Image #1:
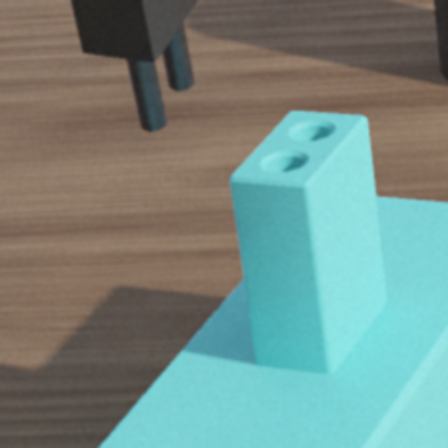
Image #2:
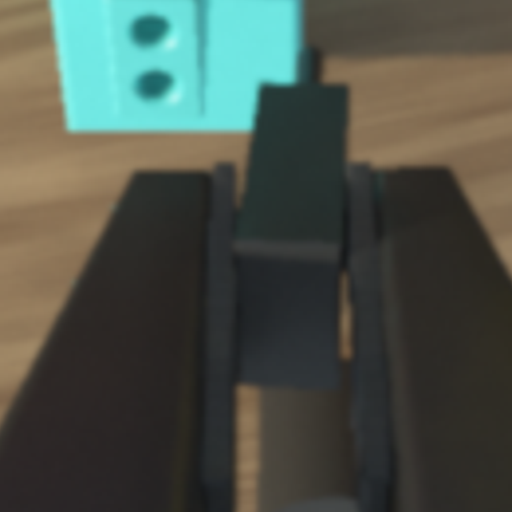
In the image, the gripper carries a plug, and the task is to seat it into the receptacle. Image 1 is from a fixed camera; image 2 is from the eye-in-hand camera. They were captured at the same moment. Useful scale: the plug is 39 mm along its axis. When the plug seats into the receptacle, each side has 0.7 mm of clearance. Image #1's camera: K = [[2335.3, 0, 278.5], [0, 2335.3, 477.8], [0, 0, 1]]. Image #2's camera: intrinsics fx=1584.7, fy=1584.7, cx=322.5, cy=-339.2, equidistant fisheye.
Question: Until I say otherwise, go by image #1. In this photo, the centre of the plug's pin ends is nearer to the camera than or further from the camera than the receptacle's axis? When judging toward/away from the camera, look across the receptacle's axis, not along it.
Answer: Further
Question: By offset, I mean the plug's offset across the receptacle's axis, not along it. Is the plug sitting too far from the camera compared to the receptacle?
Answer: Yes
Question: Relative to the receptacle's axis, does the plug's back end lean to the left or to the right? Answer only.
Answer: Left
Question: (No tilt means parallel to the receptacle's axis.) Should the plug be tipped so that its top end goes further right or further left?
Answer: right
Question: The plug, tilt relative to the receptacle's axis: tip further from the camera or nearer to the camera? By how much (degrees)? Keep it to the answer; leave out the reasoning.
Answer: 11 degrees further
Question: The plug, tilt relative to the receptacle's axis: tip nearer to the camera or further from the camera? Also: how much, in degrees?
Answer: 11 degrees further
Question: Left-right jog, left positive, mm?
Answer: -14.2 mm
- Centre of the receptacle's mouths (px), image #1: (298, 145)
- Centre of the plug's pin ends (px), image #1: (168, 103)
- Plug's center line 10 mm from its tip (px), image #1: (153, 31)
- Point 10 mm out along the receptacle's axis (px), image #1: (288, 64)
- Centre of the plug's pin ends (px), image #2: (310, 89)
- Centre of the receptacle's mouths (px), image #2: (155, 60)
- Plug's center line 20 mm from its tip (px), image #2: (300, 197)
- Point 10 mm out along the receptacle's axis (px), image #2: (149, 124)
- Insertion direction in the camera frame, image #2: [-0.02, -0.46, 0.89]
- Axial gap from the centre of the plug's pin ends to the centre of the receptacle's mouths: 3.6 mm
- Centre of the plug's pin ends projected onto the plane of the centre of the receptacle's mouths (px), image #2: (309, 67)
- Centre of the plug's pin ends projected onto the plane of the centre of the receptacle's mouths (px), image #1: (172, 131)
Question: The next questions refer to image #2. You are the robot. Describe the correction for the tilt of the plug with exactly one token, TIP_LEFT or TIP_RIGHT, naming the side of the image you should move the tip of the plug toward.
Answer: TIP_LEFT
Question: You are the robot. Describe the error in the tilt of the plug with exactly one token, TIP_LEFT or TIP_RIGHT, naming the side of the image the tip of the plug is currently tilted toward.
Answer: TIP_RIGHT
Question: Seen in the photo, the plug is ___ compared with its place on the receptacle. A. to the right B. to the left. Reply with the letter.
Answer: A
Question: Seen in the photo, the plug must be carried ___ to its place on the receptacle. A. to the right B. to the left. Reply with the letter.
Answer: B
